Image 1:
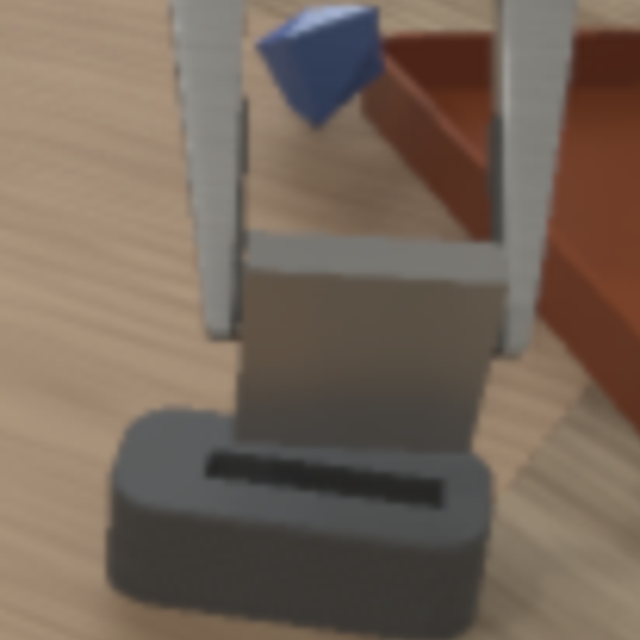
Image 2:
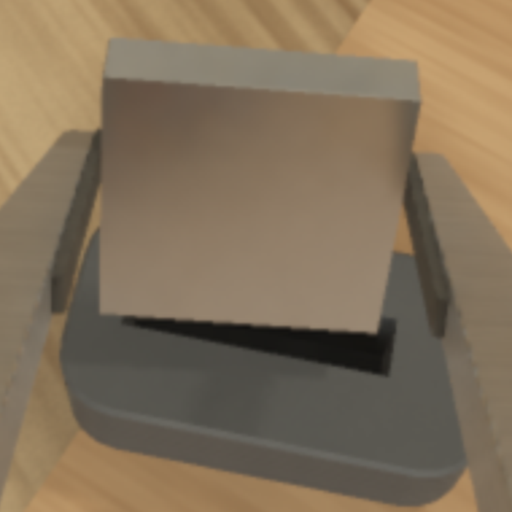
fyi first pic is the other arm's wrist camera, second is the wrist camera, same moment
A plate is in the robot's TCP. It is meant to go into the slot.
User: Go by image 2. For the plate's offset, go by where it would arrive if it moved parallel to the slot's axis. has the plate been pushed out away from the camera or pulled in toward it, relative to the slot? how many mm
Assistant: pulled in toward the camera, 1 mm
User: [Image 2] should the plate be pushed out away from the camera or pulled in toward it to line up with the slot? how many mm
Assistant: pushed out away from the camera, 1 mm
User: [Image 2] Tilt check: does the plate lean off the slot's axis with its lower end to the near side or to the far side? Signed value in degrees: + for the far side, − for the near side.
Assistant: -22
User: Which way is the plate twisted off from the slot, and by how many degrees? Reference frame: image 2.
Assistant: Counterclockwise, 8°
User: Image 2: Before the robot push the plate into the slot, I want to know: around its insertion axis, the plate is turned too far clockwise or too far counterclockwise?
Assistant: Too far counterclockwise
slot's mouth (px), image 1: (325, 478)
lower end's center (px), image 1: (351, 430)
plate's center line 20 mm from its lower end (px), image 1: (365, 336)
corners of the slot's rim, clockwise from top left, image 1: (210, 449), (446, 480), (443, 509), (202, 477)
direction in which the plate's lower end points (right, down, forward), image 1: [0.00, 0.55, 0.84]
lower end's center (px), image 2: (239, 303)
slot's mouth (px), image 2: (260, 321)
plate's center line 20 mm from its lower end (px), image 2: (252, 178)
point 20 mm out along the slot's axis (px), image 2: (268, 260)
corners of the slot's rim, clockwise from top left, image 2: (135, 267), (397, 319), (389, 377), (121, 324)
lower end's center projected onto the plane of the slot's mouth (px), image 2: (237, 324)
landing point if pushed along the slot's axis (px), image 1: (345, 477)
